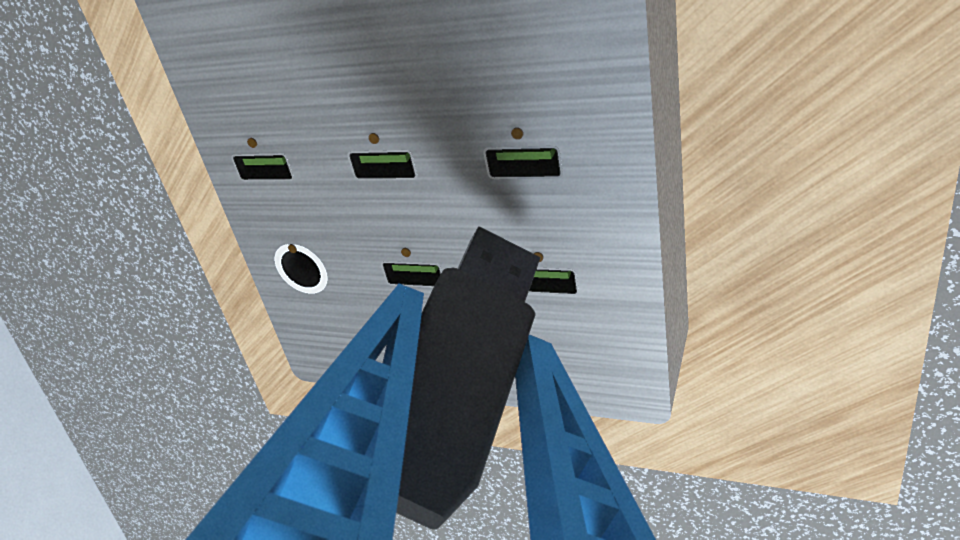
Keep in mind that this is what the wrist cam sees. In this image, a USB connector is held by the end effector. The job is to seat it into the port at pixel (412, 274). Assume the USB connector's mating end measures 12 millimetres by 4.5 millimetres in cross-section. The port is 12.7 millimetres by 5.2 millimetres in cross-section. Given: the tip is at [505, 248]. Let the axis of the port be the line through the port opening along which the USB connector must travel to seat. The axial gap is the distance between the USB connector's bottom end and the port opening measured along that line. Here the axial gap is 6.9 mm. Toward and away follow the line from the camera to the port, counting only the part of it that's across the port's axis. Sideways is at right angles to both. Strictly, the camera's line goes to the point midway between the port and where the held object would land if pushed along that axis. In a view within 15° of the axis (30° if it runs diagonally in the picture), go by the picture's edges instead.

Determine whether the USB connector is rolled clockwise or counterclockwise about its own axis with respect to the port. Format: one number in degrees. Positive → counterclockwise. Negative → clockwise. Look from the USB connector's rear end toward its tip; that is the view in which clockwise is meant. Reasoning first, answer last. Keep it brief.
Across its tip, its midline runs from [474, 232] to [536, 263]
Matched to the port, that would run from [473, 247] to [538, 249]
So it's rolled about 36° clockwise
Answer: -36
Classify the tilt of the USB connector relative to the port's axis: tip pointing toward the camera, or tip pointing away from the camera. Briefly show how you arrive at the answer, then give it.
Tip at [505, 248]
30 mm back along its center line: [449, 387]
If it were straight, that would be at [439, 361]
The difference has a component of 18.4 px away from the camera
At about 4.59 px/mm, that's 18.4 / 4.59 = 4.0 mm
Its rear end leans asin(4.0 / 30) = 8° that way, so its tip points toward the camera
Answer: toward
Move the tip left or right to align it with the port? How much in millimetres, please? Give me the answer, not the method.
left, 11.7 mm
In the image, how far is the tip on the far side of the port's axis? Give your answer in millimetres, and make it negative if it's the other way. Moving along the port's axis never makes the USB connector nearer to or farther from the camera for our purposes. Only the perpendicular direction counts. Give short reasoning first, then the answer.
Tip at [505, 248], port at [412, 274]
Gap along the axis ≈ 6.9 mm
Pushed straight in, it lands at [517, 227]
Its miss has a component of 96.4 px toward the camera
Scale that way ≈ 4.0 px/mm
Offset = 96.4 / 4.0 = 24.1 mm
Answer: -24.1
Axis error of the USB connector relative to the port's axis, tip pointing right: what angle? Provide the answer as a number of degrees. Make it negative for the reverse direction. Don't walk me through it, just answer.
-7
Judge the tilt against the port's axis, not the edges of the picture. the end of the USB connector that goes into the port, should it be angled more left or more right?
right
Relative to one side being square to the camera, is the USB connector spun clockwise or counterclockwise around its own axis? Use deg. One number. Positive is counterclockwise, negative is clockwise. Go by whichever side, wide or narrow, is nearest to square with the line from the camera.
-7
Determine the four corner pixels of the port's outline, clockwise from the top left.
[381, 262], [438, 264], [444, 286], [388, 283]
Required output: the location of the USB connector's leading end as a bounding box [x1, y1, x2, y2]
[470, 224, 541, 271]
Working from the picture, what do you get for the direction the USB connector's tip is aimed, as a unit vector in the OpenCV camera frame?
[0.30, -0.70, 0.64]
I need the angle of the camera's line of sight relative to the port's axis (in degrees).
44°
